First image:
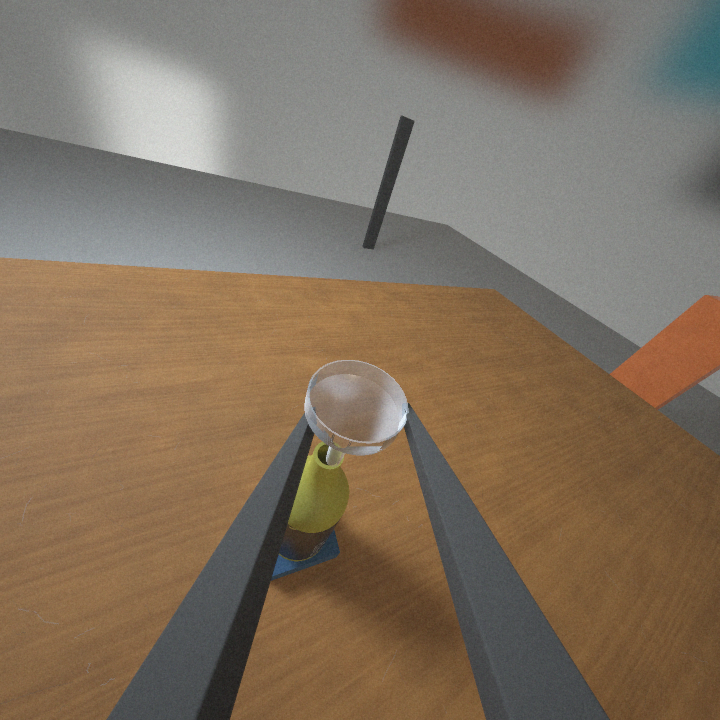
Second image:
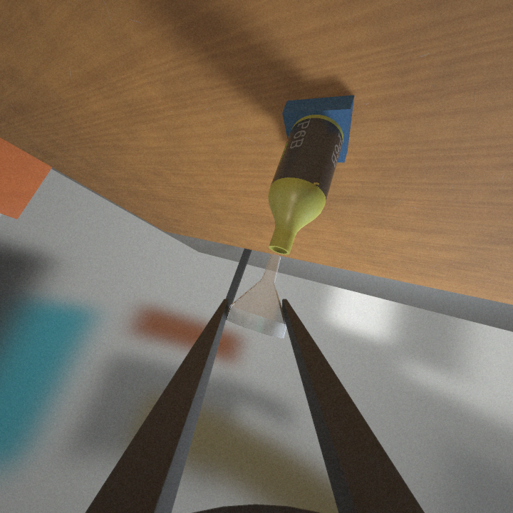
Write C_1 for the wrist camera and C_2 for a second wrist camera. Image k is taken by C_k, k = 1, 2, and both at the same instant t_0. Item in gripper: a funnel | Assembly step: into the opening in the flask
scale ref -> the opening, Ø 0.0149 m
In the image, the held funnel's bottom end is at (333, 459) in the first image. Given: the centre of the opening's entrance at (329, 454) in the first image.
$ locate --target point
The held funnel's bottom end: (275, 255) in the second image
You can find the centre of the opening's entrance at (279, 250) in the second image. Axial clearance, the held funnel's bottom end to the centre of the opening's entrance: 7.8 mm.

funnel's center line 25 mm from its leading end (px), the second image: (267, 283)
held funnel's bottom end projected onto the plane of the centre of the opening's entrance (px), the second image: (278, 247)
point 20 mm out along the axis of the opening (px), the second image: (272, 271)

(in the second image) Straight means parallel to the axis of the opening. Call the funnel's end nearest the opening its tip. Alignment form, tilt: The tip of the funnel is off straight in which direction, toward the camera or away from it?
The tip is off straight by 2° away from the camera.

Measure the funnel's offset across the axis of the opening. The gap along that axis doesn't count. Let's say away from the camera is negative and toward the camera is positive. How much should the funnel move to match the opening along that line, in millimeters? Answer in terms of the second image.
-7.6 mm

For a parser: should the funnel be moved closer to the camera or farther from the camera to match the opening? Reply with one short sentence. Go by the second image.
It should be moved farther from the camera.
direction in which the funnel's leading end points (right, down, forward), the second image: [0.30, -0.92, 0.26]

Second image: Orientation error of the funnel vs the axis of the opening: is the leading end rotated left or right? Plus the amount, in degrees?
2 deg left

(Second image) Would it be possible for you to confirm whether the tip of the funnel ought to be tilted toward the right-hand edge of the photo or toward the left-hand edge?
It ought to be tilted toward the right-hand edge.
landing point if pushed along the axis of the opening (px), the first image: (330, 465)
